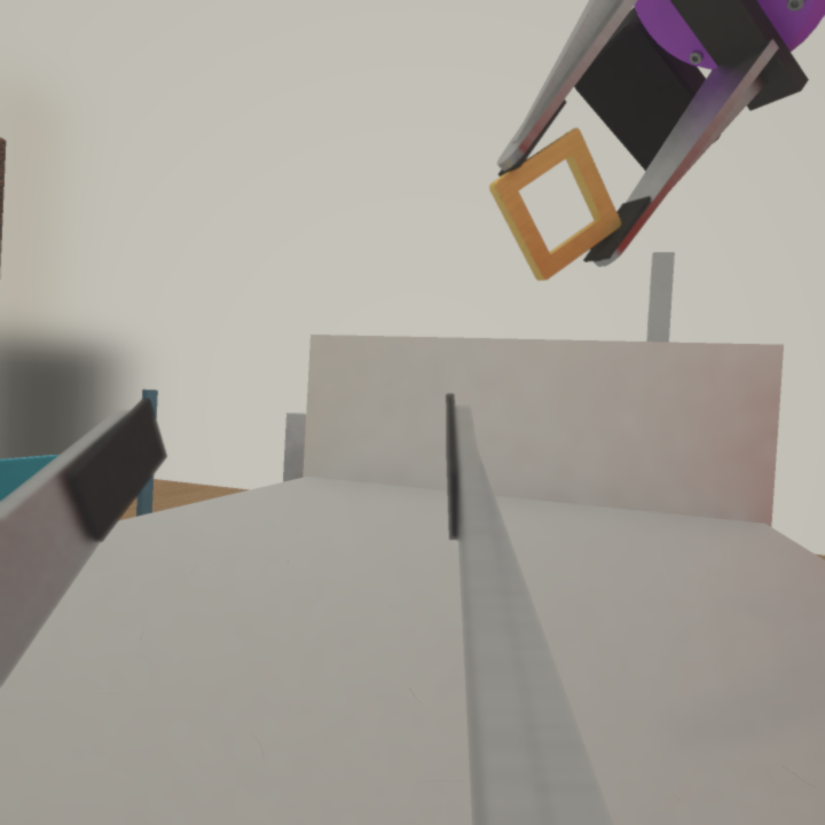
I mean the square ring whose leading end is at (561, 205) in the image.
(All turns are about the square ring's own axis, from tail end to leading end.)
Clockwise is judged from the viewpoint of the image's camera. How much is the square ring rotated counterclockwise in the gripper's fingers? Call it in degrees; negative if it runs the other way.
-19.4
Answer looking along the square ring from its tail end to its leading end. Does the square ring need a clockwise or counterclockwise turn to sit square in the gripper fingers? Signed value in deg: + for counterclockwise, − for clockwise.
-19.4
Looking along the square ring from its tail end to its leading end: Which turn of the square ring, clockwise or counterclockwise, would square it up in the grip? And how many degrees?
Clockwise, 19.4°
